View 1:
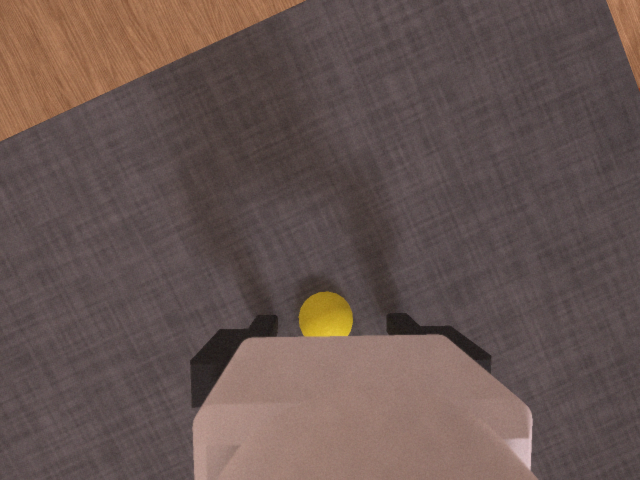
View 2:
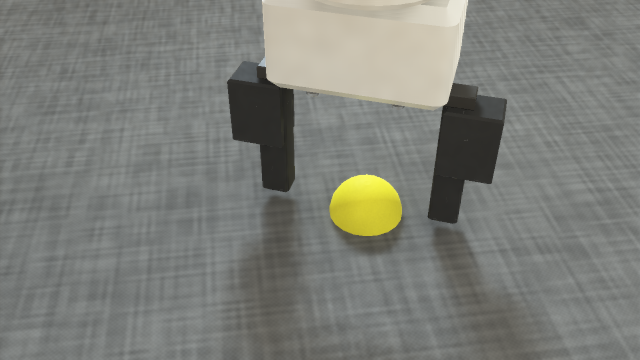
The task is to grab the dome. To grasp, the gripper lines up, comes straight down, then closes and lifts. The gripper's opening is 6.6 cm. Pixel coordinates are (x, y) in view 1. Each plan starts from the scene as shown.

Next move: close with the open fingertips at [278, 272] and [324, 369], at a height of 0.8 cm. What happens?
It slips out as the fingers close.

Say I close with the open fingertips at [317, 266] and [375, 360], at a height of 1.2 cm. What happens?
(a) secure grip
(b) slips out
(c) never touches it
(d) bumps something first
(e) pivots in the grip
b
